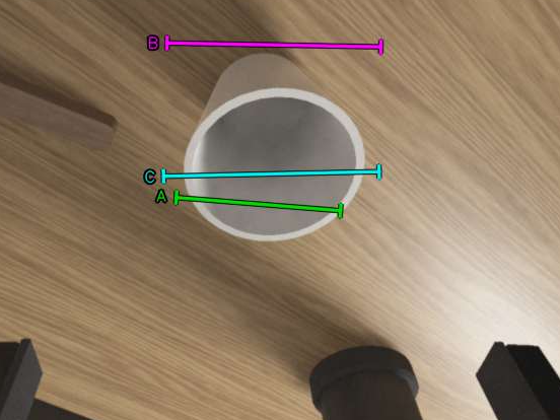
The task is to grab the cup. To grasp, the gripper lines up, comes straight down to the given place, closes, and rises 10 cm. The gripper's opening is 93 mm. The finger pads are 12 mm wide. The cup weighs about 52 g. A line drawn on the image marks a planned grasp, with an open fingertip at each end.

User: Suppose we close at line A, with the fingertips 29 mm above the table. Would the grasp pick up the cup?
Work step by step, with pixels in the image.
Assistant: Open fingertips: (176, 197) and (340, 210)
Way in: clear.
Between the pads: nothing. They close 6 mm to the side of it.
Answer: No.
